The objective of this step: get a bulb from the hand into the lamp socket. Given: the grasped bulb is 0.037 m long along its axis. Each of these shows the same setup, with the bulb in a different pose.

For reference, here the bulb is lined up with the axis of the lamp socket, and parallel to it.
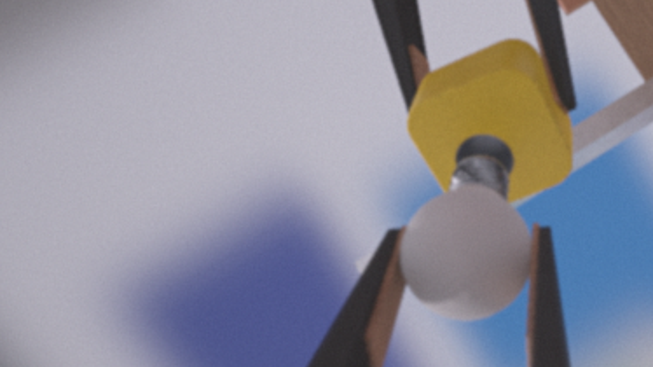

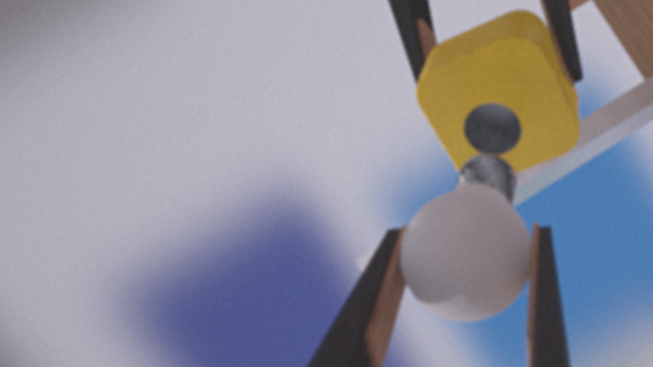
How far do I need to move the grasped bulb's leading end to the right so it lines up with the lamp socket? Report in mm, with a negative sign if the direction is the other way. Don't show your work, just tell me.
-0.9
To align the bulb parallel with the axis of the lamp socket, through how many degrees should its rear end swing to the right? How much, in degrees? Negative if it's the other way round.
3.1
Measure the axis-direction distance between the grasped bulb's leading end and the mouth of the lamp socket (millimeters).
13.2 mm

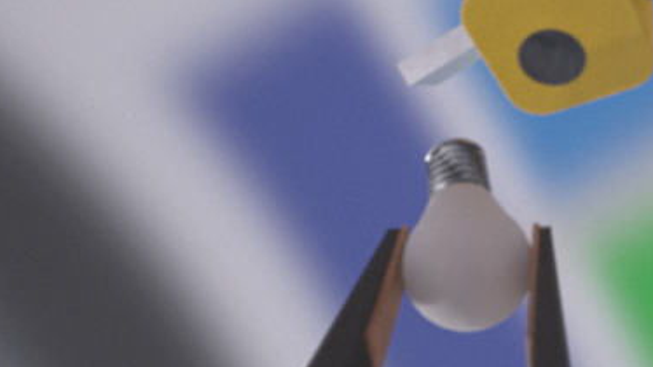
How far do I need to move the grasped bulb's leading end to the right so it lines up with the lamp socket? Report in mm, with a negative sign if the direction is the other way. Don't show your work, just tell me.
14.4
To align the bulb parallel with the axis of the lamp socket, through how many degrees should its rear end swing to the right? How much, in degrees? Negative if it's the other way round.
-14.0
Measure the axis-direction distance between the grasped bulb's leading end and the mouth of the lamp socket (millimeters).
5.6 mm

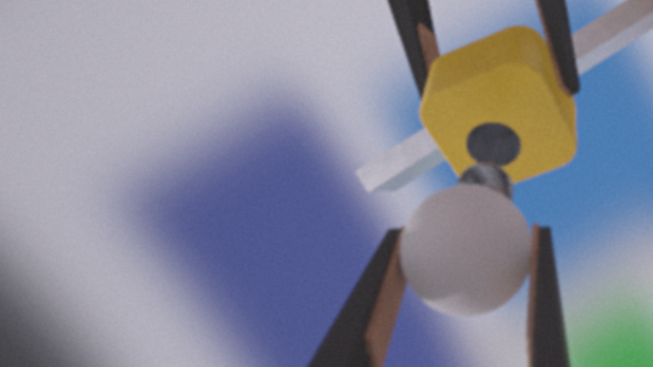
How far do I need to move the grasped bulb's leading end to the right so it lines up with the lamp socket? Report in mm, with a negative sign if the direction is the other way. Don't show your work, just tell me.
0.5
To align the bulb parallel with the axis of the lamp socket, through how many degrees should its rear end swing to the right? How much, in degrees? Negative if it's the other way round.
4.1
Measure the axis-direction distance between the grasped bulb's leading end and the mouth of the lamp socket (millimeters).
17.9 mm

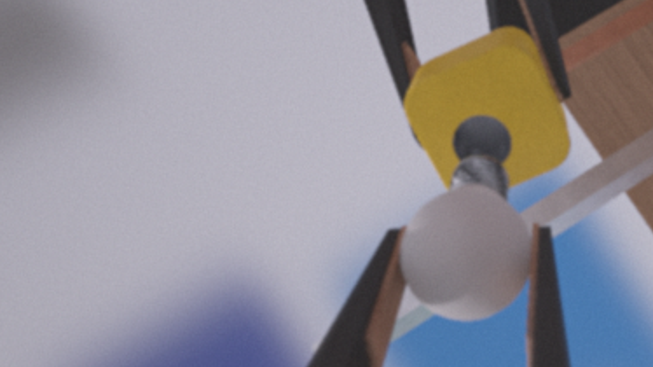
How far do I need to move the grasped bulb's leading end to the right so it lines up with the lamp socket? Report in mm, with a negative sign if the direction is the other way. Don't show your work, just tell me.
-0.6
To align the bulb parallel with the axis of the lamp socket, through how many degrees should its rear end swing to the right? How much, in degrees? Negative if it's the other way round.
2.1
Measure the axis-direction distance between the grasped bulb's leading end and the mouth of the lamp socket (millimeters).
8.7 mm

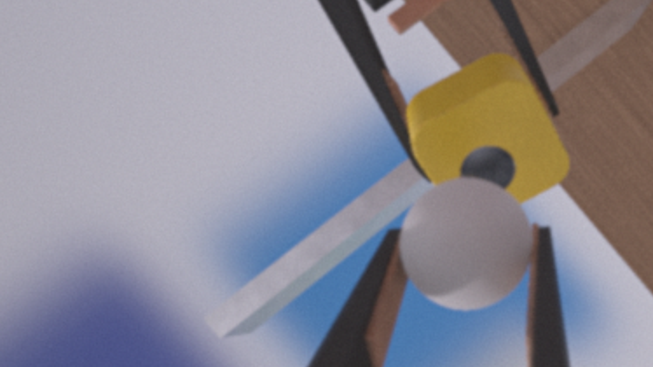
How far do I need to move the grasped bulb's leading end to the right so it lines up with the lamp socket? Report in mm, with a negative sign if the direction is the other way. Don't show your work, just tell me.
6.1
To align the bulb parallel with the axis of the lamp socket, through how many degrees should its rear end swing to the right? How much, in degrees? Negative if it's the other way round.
4.0
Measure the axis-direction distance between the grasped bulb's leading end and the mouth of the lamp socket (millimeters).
12.3 mm
